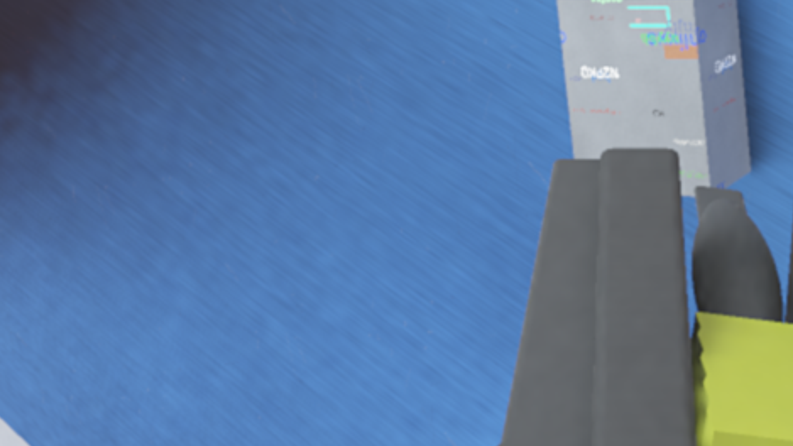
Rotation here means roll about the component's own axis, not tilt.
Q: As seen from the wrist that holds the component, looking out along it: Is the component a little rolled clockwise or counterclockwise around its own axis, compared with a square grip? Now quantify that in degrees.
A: clockwise, 8°

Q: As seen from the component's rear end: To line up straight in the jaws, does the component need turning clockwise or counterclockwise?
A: counterclockwise

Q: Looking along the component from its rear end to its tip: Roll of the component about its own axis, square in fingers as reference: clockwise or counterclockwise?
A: clockwise
